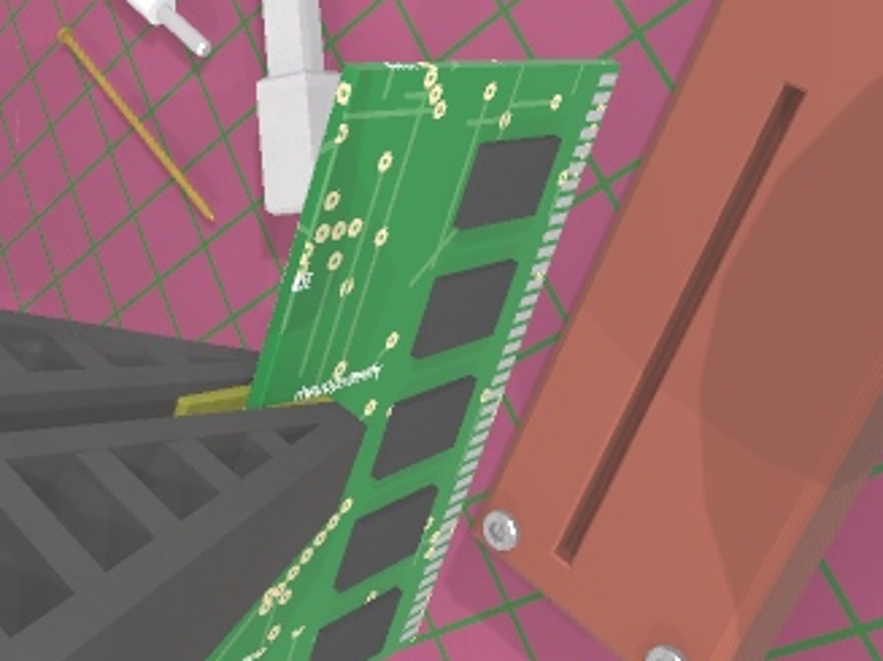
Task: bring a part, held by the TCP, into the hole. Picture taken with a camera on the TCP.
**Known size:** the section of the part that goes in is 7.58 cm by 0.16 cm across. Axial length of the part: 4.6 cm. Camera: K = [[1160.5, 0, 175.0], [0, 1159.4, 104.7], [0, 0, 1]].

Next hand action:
Swing the part's back end 5° up in the image, pivoting on its leading end. Roll it 3° clockwise, as seen from its back end. Then push it straight in.
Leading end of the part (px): (504, 371)
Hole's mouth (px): (669, 339)
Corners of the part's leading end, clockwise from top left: (603, 73), (617, 78), (418, 629), (408, 621)
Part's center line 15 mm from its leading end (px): (431, 399)
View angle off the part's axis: 33°
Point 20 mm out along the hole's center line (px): (598, 354)
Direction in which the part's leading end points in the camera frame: [0.71, -0.04, 0.70]
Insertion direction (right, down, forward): [0.74, 0.04, 0.67]
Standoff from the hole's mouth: 42.5 mm
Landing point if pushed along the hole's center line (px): (670, 336)
